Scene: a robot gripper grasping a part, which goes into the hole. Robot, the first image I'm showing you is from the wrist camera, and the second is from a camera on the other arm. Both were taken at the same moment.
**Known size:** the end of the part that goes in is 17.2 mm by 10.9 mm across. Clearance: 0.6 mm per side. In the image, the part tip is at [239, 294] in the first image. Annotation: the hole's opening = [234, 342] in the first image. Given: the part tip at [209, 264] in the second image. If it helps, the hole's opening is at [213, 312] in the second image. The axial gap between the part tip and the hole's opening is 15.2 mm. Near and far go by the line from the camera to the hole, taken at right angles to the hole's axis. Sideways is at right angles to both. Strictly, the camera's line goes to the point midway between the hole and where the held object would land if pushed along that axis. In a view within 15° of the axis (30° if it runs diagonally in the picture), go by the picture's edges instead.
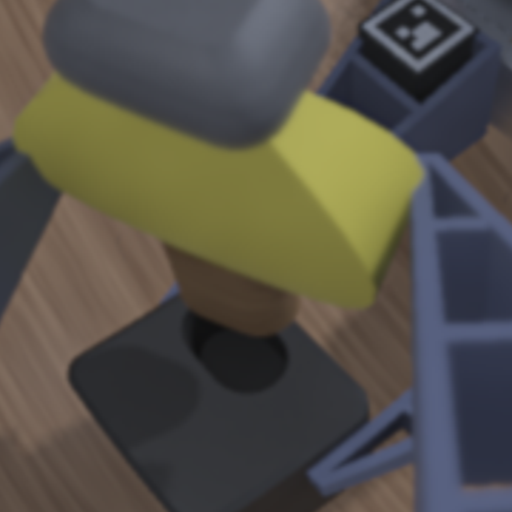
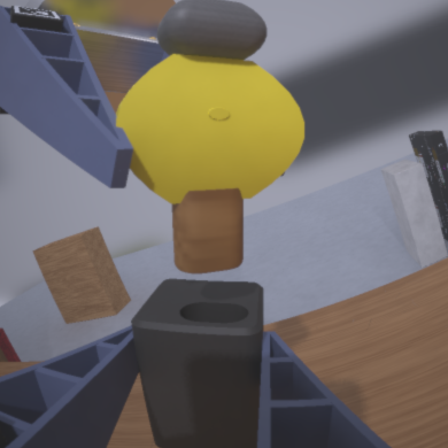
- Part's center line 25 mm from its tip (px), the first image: [219, 206]
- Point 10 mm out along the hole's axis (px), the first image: [224, 321]
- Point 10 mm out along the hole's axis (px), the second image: [212, 278]
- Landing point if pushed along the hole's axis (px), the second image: [211, 318]
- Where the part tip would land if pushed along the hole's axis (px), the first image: [252, 329]

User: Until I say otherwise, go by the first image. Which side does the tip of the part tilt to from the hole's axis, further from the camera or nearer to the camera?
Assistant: Nearer

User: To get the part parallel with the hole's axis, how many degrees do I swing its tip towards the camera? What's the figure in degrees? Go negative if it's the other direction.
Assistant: -2

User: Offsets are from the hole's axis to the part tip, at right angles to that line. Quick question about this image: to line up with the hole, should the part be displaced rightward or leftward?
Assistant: It should be displaced leftward.

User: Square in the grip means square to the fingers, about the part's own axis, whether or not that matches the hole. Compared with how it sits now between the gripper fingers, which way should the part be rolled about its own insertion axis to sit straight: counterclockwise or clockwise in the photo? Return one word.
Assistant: counterclockwise

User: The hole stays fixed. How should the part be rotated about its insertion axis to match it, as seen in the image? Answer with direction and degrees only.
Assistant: clockwise 27 degrees

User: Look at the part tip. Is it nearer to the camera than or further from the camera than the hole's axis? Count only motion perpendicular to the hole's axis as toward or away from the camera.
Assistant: Further

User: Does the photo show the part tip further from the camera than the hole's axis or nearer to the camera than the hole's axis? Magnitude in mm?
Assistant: 1.1 mm further
